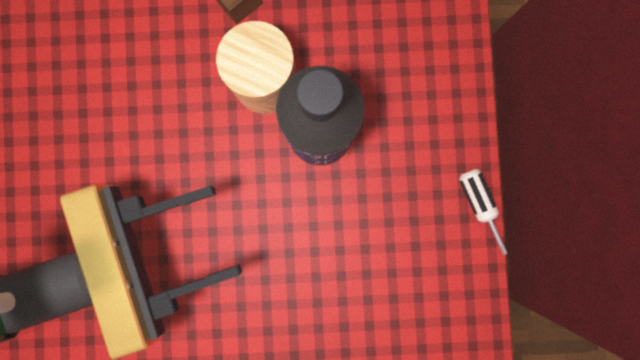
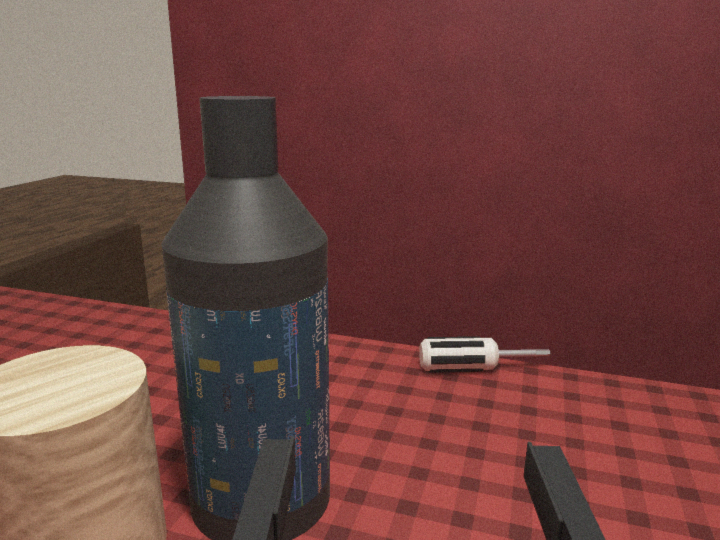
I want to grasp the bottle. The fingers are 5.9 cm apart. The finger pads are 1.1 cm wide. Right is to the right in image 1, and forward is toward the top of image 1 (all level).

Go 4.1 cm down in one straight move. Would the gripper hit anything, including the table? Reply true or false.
false
